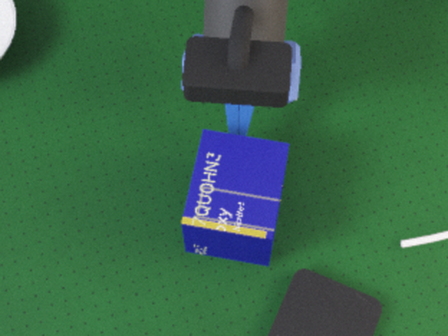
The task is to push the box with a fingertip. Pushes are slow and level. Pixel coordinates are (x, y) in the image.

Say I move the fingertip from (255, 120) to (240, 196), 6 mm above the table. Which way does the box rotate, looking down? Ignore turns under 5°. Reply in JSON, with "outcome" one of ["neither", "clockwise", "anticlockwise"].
{"outcome": "neither"}

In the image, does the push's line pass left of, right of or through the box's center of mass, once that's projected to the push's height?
Through it

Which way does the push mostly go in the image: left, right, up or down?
down
